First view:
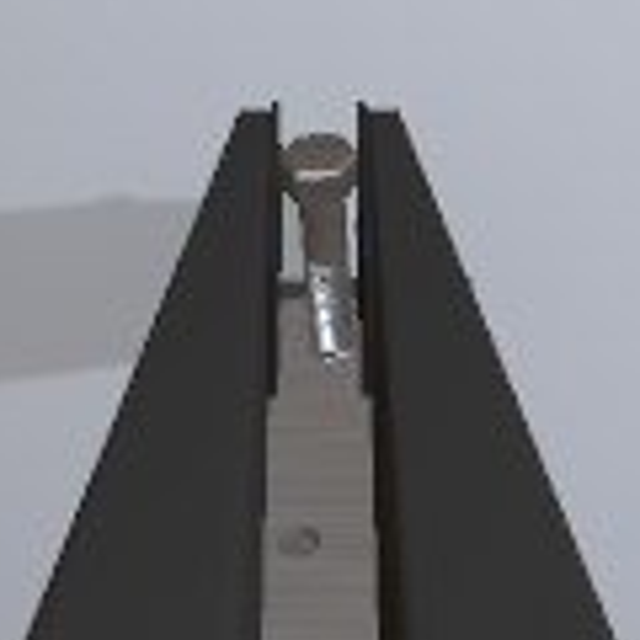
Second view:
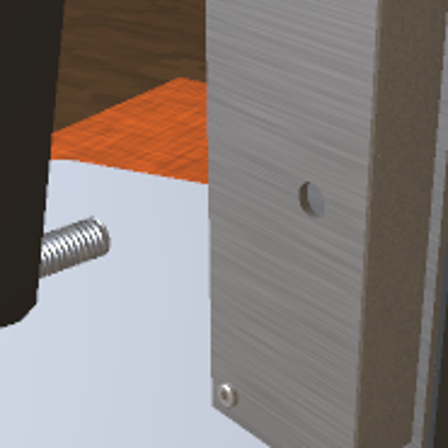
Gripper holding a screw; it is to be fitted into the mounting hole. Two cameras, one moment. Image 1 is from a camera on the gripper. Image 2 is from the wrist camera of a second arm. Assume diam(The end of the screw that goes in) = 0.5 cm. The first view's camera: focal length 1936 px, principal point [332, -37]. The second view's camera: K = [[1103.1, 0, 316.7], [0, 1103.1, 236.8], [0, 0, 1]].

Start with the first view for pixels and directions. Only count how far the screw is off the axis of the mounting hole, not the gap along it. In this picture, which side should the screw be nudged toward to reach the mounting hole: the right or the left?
It should be nudged toward the left.

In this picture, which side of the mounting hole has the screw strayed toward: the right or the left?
It has strayed toward the right.

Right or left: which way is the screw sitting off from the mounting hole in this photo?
right

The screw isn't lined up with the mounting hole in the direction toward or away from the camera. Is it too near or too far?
Too near

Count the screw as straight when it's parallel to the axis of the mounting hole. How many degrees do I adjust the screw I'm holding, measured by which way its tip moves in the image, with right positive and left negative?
-2°

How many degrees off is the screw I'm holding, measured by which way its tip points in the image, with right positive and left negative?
2°
